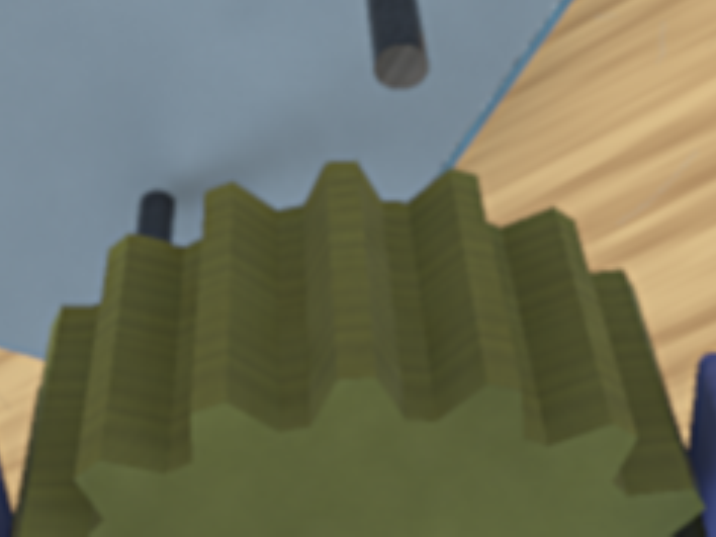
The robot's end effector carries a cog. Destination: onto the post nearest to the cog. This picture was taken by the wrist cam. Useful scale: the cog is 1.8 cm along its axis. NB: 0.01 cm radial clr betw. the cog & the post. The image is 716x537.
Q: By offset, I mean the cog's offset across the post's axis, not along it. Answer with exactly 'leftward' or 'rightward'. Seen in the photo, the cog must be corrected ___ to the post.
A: rightward

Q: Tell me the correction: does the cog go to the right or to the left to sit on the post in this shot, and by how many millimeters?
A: To the right, 7 millimeters

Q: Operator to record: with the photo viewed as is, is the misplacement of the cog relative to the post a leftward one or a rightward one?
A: Leftward

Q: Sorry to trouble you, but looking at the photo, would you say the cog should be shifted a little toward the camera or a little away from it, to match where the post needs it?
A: toward
